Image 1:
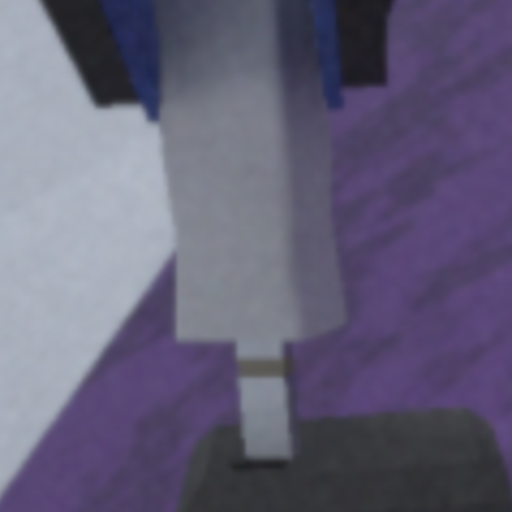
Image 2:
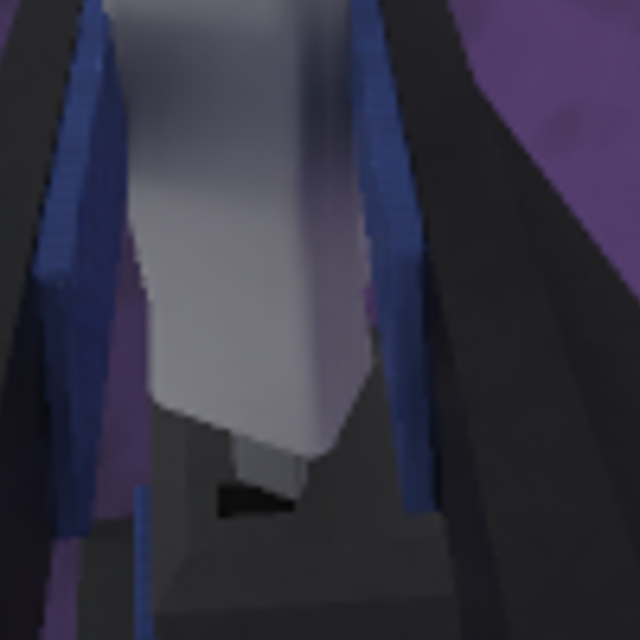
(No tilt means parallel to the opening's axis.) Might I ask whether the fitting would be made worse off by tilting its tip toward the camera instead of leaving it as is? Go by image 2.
Yes
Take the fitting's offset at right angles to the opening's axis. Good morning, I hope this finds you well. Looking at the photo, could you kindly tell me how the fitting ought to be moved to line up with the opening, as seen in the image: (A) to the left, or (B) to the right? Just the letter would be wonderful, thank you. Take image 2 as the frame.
A
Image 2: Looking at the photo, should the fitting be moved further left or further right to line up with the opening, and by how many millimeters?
Further left, 1.0 mm
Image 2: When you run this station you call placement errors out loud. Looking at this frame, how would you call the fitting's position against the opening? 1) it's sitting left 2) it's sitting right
2
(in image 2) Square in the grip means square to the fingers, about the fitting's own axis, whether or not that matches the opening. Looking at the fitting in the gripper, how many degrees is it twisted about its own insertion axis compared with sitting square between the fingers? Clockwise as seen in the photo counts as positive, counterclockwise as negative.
27°
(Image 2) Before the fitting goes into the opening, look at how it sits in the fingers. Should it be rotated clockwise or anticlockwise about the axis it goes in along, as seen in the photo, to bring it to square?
It should be rotated anticlockwise.
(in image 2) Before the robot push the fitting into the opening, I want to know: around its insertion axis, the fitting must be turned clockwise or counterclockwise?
Counterclockwise
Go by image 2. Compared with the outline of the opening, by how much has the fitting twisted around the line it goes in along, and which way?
Clockwise, 27°.
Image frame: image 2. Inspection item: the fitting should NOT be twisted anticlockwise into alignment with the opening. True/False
False
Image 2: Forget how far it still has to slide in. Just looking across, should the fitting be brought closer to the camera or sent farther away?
closer
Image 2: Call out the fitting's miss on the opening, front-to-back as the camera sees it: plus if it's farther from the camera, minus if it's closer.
+0.8 mm
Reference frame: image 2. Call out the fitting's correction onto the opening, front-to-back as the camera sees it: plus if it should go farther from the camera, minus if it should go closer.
-0.8 mm
